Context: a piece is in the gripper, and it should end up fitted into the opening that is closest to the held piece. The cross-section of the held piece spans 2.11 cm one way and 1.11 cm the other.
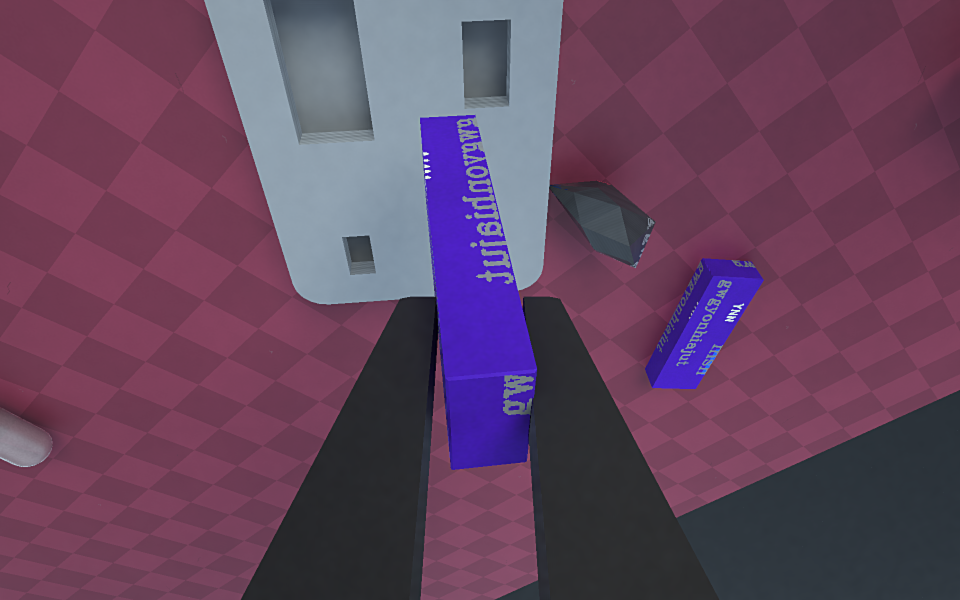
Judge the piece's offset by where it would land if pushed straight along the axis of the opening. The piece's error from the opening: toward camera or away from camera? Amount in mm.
Away from camera, 3.5 mm.

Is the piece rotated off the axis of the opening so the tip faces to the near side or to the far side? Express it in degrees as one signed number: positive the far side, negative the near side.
-1.3

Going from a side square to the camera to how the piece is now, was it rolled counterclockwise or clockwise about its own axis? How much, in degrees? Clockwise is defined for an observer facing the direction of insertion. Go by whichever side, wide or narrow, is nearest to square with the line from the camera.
5.8 deg clockwise

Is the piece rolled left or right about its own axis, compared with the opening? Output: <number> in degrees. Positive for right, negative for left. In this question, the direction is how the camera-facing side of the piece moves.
+0.9

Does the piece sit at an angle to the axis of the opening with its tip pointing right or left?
Left

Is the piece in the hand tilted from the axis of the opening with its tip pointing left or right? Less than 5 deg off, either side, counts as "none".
none
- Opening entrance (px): (486, 66)
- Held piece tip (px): (449, 162)
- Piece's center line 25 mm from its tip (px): (460, 234)
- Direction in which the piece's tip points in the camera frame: [-0.12, -0.69, 0.71]
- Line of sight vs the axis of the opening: 22.0 deg
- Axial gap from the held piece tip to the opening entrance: 3.76 cm
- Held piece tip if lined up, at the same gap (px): (504, 136)
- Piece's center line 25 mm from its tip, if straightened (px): (456, 232)
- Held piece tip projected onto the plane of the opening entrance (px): (442, 88)
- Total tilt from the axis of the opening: 2.1 deg
